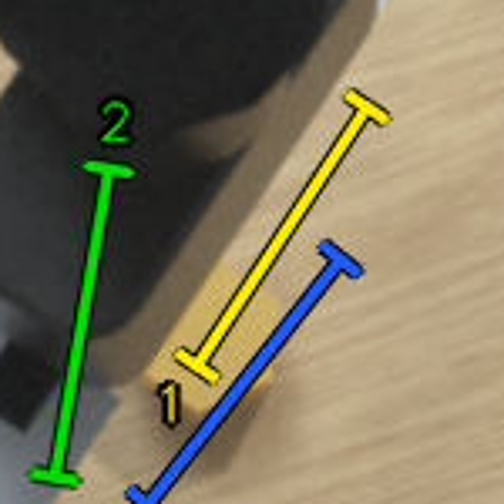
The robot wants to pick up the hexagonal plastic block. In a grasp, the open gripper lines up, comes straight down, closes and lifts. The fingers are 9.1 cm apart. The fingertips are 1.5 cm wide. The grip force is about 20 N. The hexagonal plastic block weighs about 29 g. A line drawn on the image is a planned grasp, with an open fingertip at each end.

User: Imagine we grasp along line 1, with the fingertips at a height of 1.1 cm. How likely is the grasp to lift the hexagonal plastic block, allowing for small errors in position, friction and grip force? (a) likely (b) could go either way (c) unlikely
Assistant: c
